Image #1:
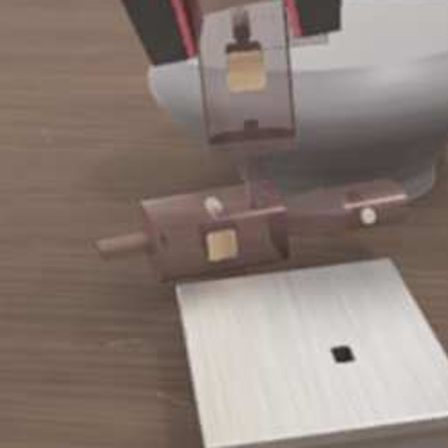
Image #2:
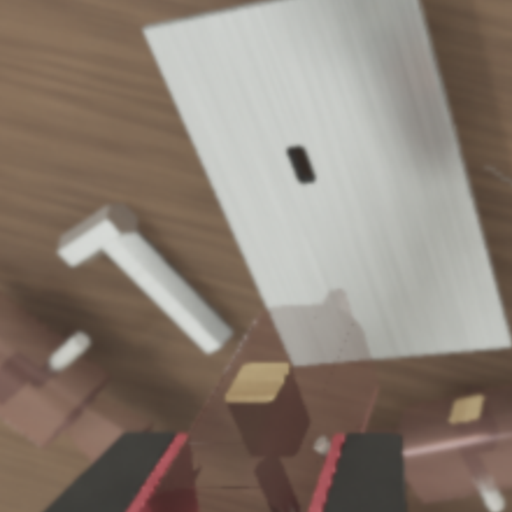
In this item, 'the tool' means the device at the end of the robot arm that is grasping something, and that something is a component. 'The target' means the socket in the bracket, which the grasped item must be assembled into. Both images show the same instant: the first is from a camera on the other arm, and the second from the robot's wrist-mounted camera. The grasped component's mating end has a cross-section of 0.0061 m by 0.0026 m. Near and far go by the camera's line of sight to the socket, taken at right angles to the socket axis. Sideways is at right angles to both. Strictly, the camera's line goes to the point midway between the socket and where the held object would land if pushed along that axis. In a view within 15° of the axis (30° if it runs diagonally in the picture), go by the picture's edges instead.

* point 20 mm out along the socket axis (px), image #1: x=335, y=245
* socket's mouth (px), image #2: x=301, y=164
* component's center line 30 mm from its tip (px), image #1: x=240, y=22
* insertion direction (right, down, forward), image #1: [0.07, 0.85, 0.52]
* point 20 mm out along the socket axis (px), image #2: x=253, y=228
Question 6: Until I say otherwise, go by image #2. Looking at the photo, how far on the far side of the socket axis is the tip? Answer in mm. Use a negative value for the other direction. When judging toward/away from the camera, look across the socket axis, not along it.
0.4
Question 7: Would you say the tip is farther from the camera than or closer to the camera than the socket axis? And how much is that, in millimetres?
farther, 0.4 mm
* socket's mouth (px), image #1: x=342, y=354
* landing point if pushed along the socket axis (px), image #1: x=271, y=336
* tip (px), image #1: x=258, y=204
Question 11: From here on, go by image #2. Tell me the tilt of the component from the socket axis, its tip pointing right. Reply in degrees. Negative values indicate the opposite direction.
-1.0
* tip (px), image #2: x=341, y=305
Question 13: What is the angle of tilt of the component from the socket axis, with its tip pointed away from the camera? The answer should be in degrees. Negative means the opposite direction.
-1.2
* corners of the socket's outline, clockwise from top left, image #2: x=284, y=147, x=303, y=144, x=317, y=182, x=298, y=184
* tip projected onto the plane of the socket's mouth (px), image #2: x=384, y=216
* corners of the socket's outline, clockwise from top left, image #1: x=329, y=347, x=348, y=344, x=356, y=361, x=336, y=364
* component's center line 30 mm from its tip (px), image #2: x=261, y=479
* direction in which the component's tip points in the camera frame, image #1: [0.07, 0.87, 0.49]
